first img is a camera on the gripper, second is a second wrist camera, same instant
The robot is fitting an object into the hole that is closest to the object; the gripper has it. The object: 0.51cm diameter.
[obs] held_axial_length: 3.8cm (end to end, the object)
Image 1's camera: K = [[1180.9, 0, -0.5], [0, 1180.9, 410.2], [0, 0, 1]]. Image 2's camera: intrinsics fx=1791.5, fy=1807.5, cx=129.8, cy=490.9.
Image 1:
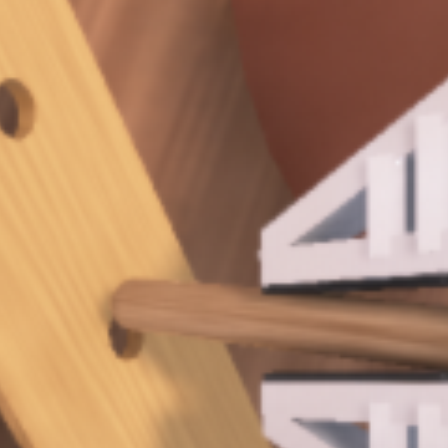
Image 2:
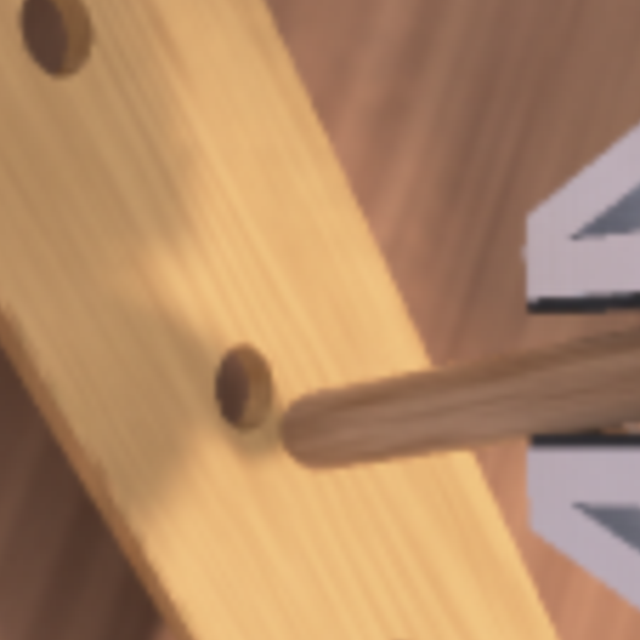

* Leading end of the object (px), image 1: (117, 301)
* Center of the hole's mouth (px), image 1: (126, 333)
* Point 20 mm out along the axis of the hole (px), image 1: (299, 328)
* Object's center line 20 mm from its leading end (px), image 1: (293, 321)
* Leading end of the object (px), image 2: (291, 436)
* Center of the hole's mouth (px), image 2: (245, 387)
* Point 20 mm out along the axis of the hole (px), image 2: (509, 381)
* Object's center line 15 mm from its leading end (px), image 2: (481, 403)
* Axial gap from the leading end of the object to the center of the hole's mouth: 0.1 cm
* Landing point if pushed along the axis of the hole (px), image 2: (276, 436)
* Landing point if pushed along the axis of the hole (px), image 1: (107, 302)
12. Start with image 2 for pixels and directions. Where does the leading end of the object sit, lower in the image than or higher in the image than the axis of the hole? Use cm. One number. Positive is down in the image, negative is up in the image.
0.3
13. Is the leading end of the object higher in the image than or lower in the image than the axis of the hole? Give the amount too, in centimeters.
Lower, 0.3 cm
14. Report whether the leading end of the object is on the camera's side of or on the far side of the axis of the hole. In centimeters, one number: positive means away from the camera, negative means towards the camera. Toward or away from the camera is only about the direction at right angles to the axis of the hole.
0.3
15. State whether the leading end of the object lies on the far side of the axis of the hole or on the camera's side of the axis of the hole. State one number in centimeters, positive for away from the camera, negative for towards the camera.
0.3
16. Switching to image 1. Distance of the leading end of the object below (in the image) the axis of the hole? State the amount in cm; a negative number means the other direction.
-0.3
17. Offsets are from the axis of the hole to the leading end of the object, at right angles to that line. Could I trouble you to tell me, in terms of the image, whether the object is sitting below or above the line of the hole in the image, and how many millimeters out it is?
Above, 3 mm
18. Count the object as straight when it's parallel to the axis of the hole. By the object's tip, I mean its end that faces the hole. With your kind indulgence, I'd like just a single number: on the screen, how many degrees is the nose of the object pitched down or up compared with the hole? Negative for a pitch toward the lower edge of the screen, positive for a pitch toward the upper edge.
+7°
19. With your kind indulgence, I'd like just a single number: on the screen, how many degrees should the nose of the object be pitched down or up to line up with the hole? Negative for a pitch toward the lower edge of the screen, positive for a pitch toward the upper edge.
-7°
